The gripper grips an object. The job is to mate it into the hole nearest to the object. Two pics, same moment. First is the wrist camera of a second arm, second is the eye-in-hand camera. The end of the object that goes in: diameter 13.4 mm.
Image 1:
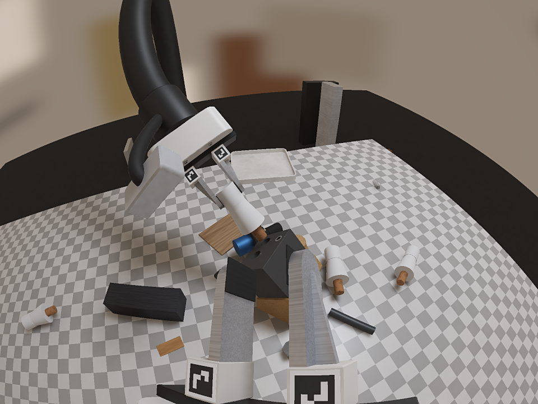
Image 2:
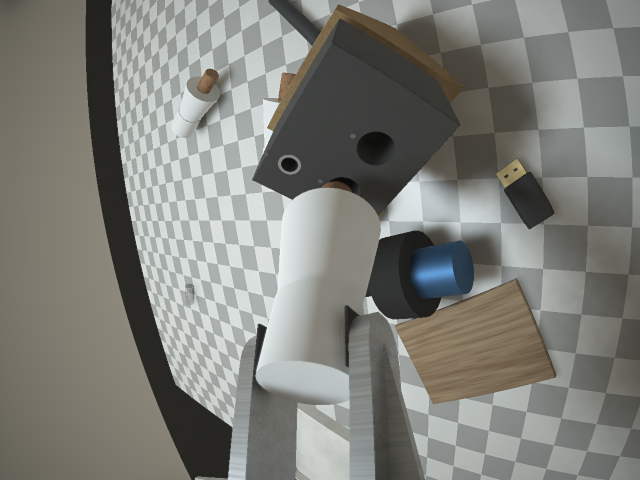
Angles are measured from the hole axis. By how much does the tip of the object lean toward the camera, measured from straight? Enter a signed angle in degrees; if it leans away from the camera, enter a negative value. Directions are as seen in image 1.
-2°

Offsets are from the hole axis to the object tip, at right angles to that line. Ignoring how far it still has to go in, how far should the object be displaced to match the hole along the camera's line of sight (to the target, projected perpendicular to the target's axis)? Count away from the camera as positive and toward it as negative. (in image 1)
+4.6 mm

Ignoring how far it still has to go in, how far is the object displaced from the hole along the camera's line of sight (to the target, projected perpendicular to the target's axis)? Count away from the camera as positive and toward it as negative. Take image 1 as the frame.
-4.6 mm
